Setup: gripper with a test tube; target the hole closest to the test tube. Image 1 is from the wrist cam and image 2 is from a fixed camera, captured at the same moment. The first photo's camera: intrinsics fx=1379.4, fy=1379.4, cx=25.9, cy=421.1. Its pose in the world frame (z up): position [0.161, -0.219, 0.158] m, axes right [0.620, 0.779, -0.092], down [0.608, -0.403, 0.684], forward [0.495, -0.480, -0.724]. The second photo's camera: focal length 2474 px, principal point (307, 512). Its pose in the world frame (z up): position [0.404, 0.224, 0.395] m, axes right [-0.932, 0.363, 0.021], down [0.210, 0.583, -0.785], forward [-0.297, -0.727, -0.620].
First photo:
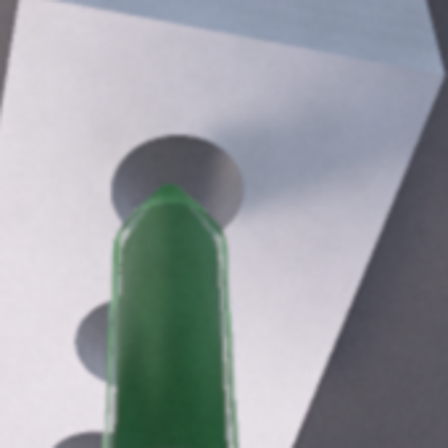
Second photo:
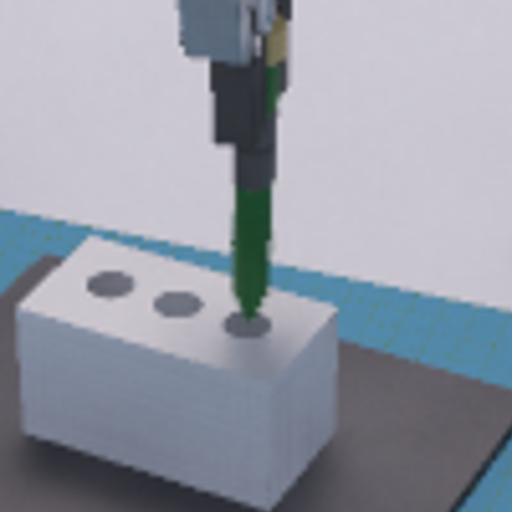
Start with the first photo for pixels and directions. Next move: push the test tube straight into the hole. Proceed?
Yes. It's lined up and straight, so slide it straight in.
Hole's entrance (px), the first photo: (176, 192)
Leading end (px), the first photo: (169, 195)
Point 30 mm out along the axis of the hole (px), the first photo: (171, 401)
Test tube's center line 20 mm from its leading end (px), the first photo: (170, 323)
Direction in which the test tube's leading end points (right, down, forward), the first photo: [0.07, -0.67, 0.74]
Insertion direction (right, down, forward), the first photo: [0.09, -0.68, 0.72]
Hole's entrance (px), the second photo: (247, 324)
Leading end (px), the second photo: (249, 319)
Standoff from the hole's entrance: 1 mm
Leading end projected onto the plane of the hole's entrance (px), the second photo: (249, 323)
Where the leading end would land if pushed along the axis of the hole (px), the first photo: (169, 187)
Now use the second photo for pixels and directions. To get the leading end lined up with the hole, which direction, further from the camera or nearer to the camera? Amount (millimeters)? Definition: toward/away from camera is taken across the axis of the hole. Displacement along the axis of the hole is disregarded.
1 mm nearer
